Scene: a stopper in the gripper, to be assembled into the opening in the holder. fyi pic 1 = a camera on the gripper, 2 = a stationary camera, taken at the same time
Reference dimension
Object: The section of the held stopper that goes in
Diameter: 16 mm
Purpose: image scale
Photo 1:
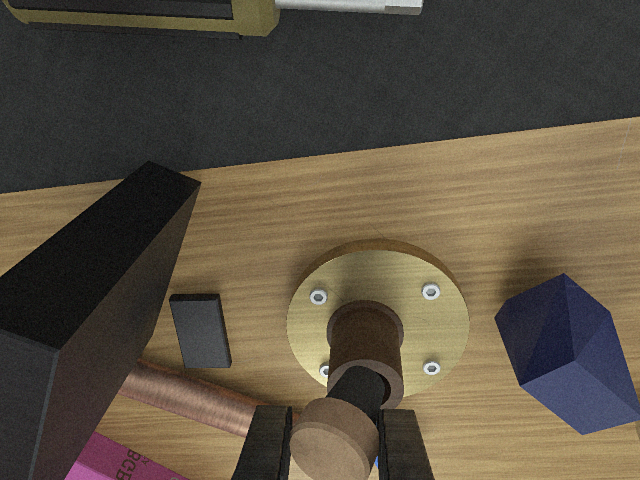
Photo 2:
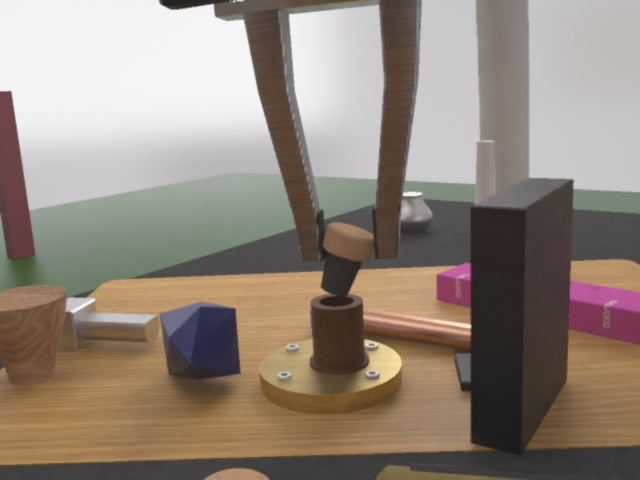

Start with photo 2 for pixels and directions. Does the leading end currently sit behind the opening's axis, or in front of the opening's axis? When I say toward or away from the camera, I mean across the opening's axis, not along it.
in front

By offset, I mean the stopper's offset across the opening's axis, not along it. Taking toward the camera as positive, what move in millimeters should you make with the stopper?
-10.2 mm

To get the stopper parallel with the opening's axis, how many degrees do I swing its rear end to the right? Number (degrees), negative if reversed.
-19

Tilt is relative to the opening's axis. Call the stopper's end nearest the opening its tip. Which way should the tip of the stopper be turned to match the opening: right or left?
Right

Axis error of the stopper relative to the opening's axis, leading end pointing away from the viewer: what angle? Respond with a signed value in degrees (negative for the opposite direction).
1

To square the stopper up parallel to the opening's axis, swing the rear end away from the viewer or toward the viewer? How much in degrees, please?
away, 1°
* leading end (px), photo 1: (363, 383)
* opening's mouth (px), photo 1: (365, 390)
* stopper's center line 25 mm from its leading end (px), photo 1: (331, 448)
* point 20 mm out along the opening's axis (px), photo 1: (365, 439)
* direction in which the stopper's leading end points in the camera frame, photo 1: [0.40, -0.43, 0.81]
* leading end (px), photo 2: (334, 290)
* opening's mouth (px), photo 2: (336, 301)
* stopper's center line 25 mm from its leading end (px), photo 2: (350, 238)
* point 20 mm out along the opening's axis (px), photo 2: (334, 259)
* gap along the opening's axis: 8.4 mm
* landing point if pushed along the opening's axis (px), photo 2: (335, 308)
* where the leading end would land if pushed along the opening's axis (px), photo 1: (363, 364)

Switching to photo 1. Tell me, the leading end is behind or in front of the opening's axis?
in front

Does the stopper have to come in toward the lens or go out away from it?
out
